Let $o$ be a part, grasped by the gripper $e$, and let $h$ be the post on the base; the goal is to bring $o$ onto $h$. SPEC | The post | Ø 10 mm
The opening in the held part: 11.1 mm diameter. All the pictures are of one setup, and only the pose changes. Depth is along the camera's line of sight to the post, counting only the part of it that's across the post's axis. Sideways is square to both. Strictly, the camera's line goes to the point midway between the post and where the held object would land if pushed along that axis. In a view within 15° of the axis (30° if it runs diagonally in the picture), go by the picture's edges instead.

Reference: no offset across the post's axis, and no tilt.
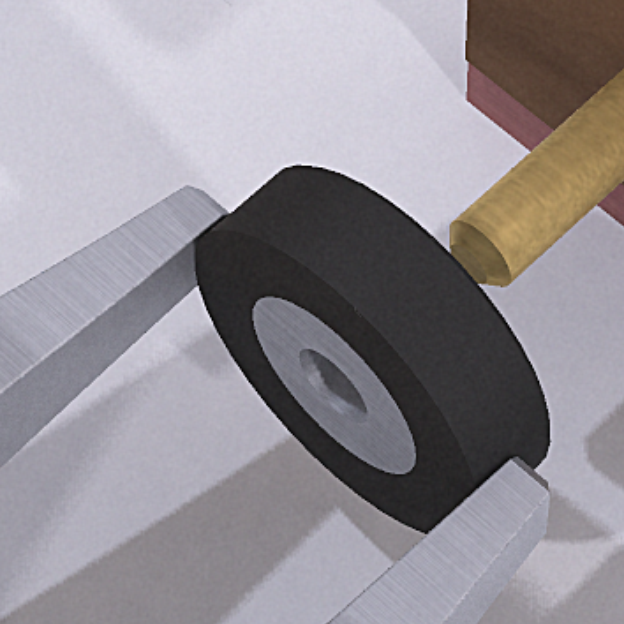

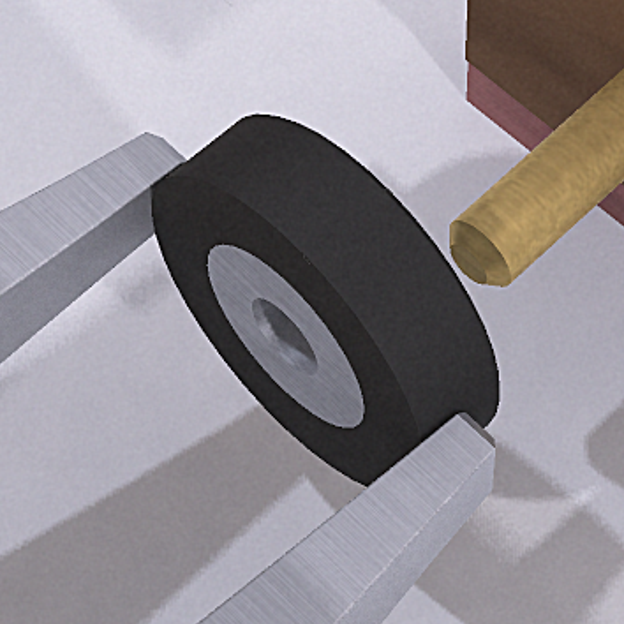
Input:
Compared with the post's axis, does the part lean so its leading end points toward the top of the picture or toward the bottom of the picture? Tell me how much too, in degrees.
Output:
2° down
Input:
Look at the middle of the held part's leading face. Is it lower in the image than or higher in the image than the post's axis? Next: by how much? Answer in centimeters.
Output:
0.74 cm higher

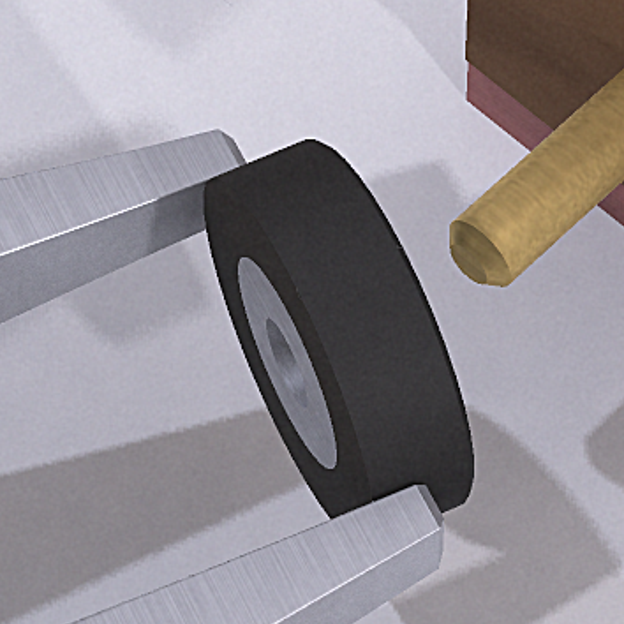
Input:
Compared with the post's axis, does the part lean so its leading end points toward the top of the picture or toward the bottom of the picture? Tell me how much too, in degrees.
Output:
18° down
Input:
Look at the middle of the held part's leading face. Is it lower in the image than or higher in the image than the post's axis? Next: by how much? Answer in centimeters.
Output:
0.15 cm higher
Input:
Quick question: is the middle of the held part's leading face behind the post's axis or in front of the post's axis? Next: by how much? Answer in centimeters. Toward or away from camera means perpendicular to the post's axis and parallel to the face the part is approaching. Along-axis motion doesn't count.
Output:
0.34 cm in front

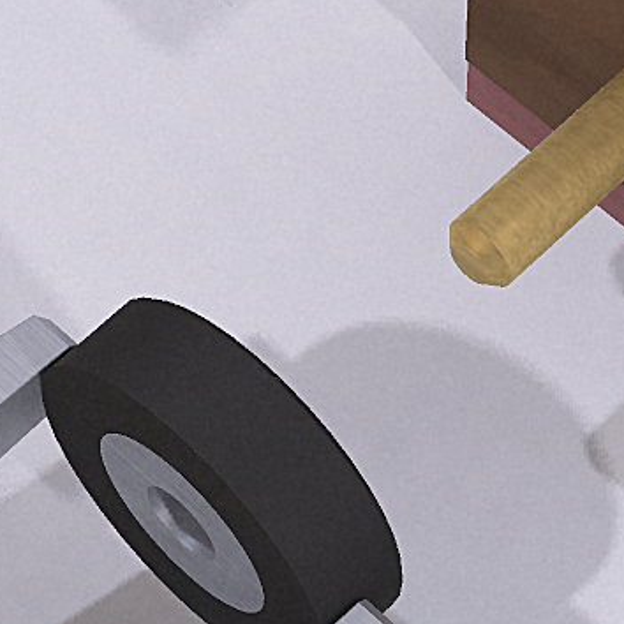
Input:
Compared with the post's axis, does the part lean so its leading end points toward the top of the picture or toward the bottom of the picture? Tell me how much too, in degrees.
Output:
0°
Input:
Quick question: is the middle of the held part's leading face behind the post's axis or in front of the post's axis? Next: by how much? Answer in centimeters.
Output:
0.03 cm in front

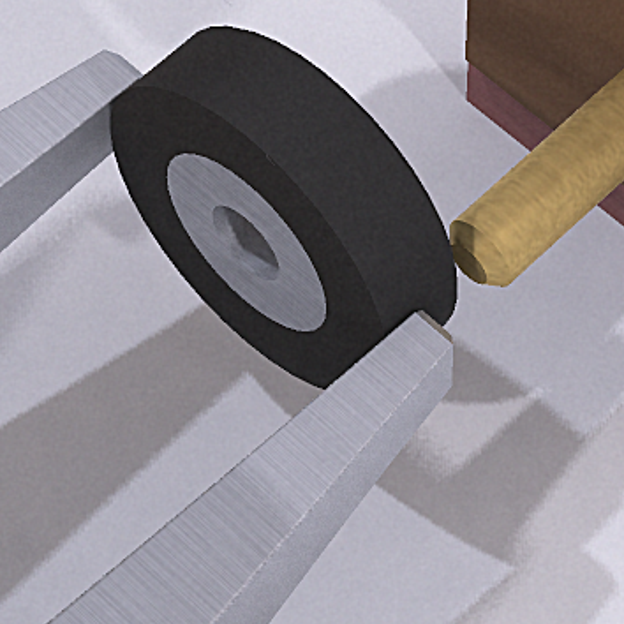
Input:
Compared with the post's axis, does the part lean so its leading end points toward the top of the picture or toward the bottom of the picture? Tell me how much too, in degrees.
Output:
0°
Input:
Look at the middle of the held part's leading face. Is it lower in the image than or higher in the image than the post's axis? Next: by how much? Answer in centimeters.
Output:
1.91 cm higher
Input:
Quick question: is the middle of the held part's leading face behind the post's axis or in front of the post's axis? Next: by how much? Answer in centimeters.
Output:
0.80 cm behind

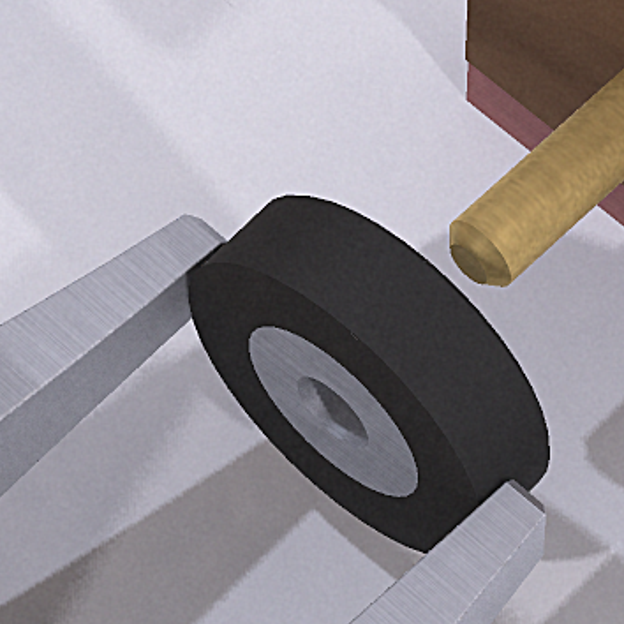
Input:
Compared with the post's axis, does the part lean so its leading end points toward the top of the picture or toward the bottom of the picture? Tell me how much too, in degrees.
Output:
2° up
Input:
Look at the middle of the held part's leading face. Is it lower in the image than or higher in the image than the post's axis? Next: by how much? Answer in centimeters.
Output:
0.16 cm lower
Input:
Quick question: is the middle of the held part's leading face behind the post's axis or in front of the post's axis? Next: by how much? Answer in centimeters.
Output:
0.45 cm behind

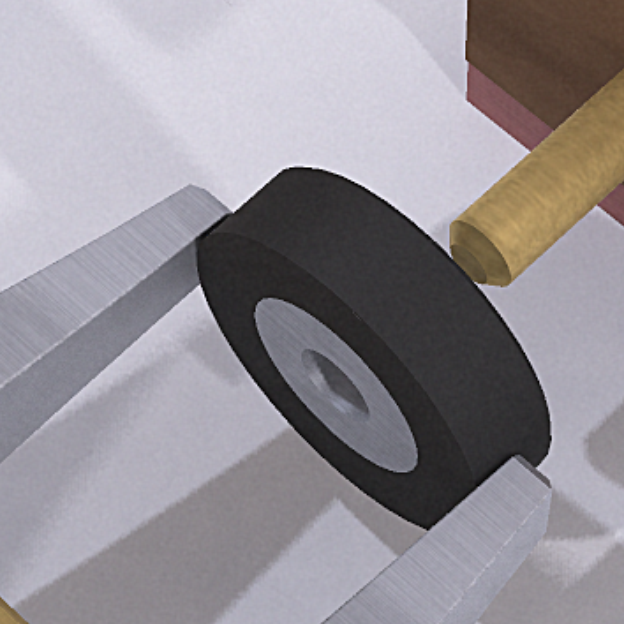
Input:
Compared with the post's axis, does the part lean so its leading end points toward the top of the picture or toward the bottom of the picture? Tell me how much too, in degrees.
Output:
0°
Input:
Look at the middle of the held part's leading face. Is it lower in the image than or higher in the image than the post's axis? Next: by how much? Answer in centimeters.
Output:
0.00 cm
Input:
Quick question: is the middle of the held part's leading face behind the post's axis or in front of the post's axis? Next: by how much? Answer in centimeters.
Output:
0.14 cm behind

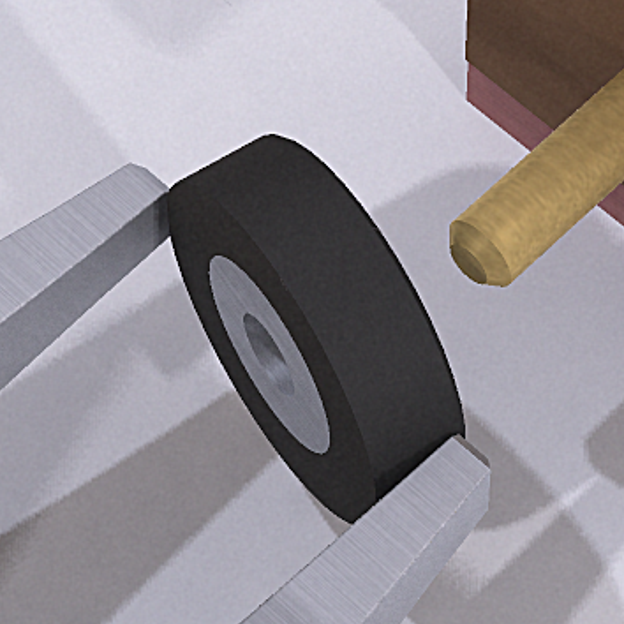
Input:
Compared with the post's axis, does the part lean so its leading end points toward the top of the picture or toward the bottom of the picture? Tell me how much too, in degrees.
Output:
12° down
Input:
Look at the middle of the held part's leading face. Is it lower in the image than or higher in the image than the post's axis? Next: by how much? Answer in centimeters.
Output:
0.51 cm higher
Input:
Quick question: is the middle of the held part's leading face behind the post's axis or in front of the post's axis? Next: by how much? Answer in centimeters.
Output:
0.55 cm behind
